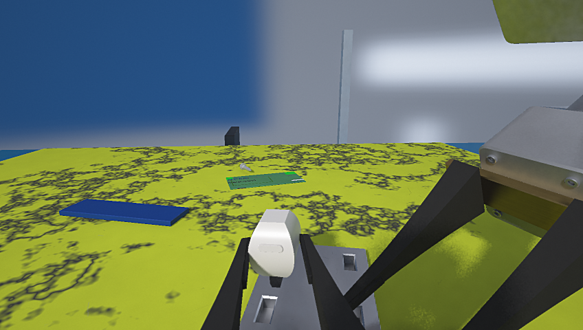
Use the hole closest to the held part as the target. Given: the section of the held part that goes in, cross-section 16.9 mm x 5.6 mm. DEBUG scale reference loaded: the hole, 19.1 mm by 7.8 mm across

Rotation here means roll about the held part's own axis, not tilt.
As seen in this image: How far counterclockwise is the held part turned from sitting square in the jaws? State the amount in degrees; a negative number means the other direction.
-12.6
